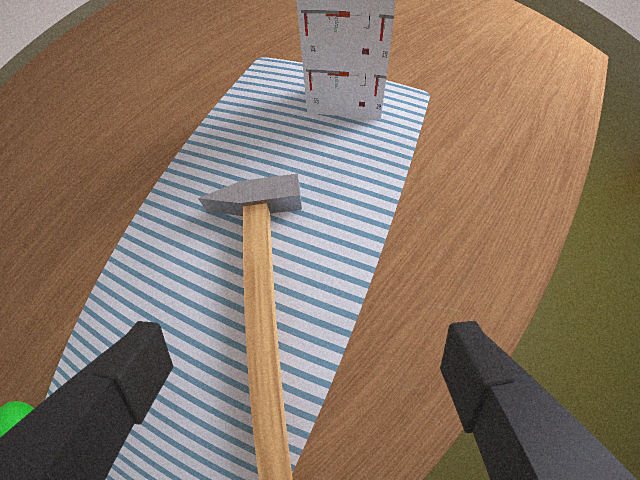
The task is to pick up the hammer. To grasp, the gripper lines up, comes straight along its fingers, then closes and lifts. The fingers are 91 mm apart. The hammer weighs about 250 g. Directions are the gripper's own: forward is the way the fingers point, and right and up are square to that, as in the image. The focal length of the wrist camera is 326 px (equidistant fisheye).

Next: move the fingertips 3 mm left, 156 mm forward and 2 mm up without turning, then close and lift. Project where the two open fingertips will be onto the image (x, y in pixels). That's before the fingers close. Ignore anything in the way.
(253, 216) and (374, 213)

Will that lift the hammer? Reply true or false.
false

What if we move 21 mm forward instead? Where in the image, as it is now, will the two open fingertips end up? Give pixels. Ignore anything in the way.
(189, 314) and (428, 313)

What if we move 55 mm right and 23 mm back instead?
(330, 410) and (607, 365)
